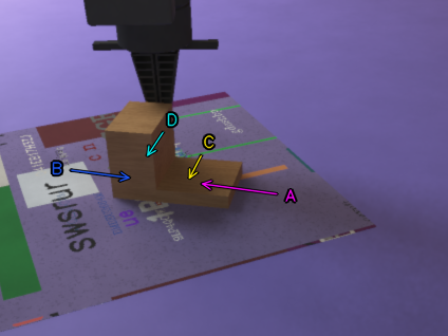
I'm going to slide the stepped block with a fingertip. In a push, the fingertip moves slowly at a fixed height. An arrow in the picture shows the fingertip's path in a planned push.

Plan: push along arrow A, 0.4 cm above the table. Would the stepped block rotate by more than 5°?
No.
